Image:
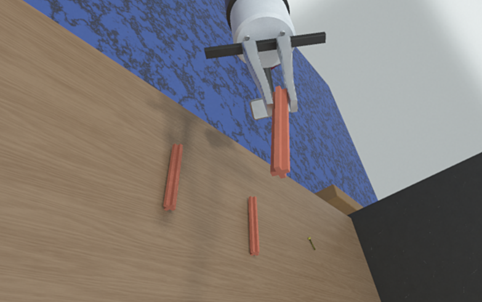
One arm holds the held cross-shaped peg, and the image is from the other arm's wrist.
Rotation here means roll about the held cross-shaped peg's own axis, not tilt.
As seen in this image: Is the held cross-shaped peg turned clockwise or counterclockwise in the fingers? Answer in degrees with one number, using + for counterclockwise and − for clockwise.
18
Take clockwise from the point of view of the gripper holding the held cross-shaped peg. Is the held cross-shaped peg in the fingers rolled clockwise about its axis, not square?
yes
